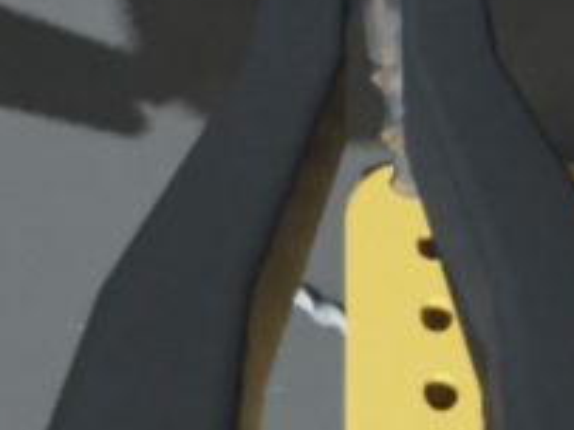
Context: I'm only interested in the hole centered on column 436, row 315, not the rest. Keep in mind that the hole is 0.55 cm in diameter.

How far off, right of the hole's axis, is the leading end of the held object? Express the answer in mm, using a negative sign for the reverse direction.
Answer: -5.1
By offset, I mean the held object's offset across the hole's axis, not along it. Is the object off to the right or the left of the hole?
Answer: It's off to the left.
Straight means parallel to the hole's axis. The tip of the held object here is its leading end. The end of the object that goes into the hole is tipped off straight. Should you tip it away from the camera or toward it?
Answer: away
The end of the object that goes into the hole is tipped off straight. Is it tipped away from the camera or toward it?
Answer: toward
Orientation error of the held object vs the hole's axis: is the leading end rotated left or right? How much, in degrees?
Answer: Right, 4 degrees
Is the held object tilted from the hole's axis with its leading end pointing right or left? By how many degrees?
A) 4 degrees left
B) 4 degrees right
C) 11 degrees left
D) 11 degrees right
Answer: B
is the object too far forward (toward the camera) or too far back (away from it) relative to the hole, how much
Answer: too far back, 1.0 mm
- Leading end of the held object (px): (406, 190)
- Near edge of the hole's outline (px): (436, 332)
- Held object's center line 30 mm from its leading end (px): (388, 55)
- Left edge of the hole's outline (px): (419, 314)
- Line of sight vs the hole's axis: 22 degrees
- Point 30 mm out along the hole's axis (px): (441, 225)
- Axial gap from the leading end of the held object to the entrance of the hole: 37.5 mm
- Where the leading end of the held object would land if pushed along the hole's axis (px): (404, 306)
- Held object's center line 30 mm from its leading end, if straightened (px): (407, 65)
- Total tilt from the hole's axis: 5 degrees
